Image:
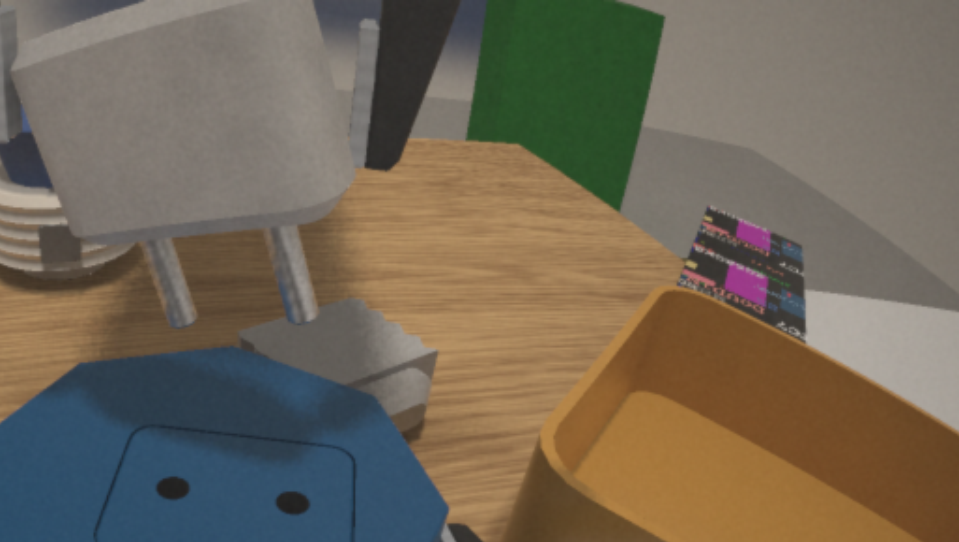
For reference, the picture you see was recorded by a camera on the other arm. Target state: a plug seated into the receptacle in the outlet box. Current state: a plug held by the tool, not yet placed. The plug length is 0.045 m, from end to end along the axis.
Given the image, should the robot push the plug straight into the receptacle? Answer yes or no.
No. Swing the plug's tail end 18° right and 3° to the near side, pivoting on its tip. Twist it 17° counterclockwise, as seen from its tail end. Shift the plug 0.49 cm to the near side. Then push it straight in.

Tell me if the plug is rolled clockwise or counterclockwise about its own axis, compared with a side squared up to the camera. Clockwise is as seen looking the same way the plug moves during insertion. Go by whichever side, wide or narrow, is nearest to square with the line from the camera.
clockwise

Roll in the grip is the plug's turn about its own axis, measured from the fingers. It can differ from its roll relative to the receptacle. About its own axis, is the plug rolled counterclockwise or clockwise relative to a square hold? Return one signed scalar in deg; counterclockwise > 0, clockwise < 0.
-16

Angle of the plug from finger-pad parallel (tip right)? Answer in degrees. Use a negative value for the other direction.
19
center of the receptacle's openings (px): [232, 495]
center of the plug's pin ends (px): [241, 320]
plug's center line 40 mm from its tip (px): [153, 42]
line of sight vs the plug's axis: 65°
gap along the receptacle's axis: 2.87 cm
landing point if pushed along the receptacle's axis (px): [232, 474]
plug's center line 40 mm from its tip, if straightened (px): [257, 32]
